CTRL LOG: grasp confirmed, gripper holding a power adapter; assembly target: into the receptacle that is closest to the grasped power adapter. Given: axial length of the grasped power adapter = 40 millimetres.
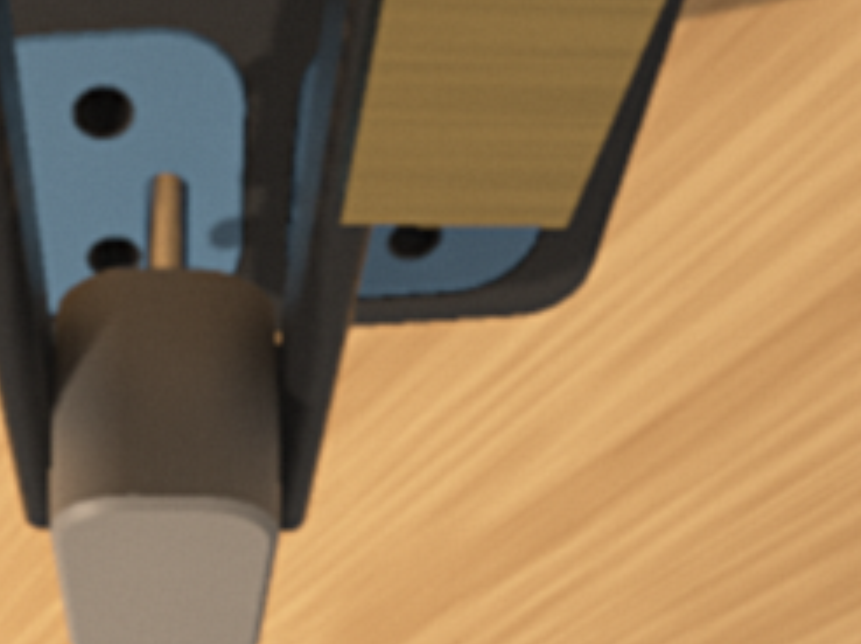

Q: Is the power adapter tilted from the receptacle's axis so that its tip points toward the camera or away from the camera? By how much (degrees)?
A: toward, 9°
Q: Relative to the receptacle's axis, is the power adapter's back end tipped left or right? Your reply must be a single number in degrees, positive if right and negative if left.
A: -5
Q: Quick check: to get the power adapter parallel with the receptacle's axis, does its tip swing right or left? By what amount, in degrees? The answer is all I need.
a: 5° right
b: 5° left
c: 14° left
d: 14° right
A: b
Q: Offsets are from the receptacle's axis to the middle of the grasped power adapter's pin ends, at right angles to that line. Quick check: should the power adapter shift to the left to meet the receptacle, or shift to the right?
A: It should shift to the left.
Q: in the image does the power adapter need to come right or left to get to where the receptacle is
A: left
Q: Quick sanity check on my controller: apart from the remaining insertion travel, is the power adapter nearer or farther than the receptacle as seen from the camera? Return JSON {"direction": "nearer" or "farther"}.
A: {"direction": "nearer"}
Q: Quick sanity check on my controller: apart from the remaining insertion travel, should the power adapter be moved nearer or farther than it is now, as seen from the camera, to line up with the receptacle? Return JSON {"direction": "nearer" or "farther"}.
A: {"direction": "farther"}
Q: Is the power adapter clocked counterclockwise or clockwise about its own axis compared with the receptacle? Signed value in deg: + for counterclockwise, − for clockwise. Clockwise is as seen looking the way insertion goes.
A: -1
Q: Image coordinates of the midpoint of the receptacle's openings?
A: (109, 190)
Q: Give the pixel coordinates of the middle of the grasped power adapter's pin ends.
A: (166, 247)
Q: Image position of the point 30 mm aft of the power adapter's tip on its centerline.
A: (165, 510)
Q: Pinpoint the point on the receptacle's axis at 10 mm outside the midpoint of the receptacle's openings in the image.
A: (114, 259)
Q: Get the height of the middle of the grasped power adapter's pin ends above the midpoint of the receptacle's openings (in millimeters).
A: 9.6 mm
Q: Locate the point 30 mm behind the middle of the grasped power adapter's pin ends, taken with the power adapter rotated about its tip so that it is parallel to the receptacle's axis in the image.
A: (188, 482)
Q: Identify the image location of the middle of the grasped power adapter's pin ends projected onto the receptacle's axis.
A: (114, 256)
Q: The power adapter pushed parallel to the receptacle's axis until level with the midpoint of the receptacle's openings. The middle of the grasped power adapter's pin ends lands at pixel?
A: (160, 180)
